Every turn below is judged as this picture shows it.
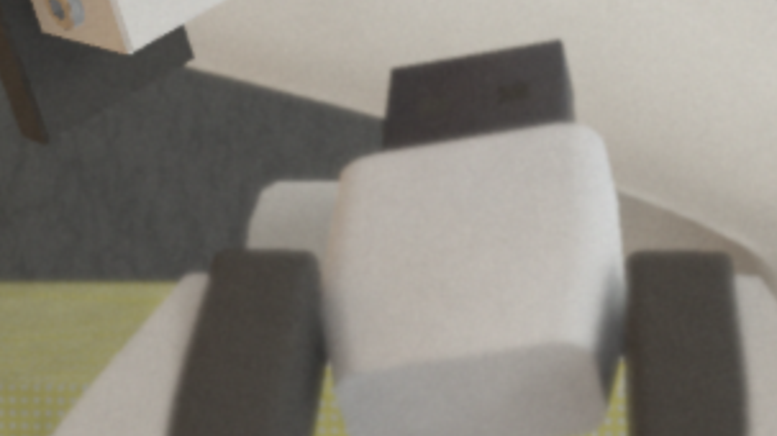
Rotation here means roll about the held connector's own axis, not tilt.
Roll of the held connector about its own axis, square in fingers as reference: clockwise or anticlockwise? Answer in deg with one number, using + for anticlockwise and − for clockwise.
10
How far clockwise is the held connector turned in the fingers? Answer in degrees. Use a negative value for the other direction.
-10
